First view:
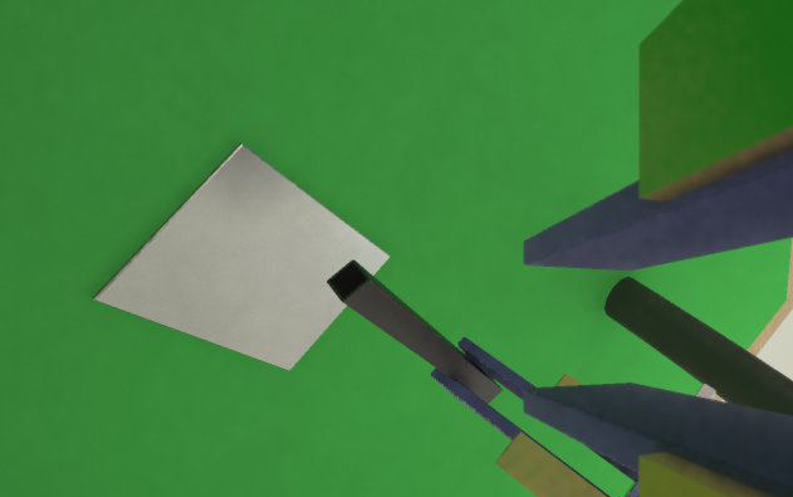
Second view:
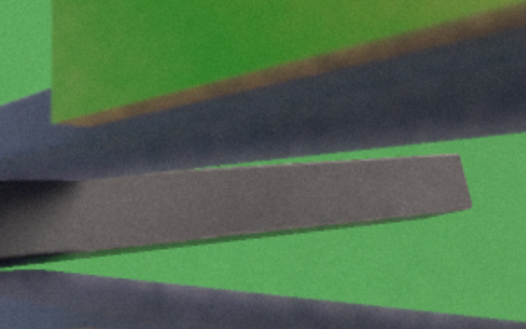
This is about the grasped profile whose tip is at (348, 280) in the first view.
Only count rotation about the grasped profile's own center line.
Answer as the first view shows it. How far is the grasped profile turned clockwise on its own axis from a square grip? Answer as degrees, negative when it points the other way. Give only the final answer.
11
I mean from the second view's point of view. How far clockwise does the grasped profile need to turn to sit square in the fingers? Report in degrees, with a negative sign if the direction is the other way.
11
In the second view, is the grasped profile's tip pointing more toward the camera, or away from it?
Away
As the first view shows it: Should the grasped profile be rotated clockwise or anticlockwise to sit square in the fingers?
Anticlockwise
